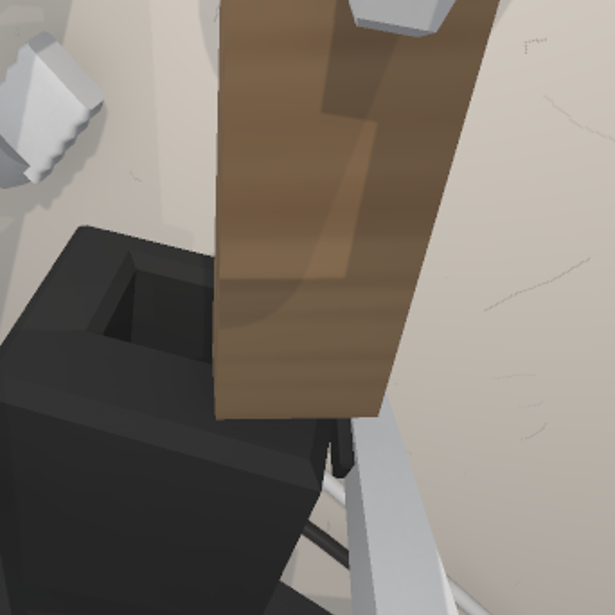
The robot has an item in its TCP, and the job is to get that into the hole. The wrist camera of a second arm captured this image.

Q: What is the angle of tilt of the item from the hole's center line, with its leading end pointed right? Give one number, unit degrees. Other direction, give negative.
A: 8

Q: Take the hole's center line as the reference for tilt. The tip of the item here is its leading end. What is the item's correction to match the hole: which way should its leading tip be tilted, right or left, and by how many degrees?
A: Left, 8 degrees

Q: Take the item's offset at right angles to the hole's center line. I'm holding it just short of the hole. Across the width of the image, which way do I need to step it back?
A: To the left.

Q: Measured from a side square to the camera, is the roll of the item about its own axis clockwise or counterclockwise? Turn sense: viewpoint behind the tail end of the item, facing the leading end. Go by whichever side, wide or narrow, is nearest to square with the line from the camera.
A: counterclockwise

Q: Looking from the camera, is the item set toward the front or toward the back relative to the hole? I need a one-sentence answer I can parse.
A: It is set toward the front.

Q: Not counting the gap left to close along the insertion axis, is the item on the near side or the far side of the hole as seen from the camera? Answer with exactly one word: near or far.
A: near

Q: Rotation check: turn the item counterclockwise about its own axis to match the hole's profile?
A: no

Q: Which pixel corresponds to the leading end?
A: x=290, y=384

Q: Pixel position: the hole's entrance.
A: x=199, y=311

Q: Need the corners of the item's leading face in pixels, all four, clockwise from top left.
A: x=212, y=353, x=360, y=351, x=377, y=418, x=215, y=420

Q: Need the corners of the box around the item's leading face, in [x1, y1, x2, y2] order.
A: [212, 351, 377, 420]

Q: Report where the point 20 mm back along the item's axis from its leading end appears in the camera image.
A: x=313, y=225

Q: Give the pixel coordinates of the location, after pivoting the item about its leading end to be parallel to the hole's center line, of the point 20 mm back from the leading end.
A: x=343, y=230

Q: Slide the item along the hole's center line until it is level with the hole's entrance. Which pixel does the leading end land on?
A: x=288, y=392

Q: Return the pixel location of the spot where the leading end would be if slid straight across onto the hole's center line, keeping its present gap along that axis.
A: x=200, y=302
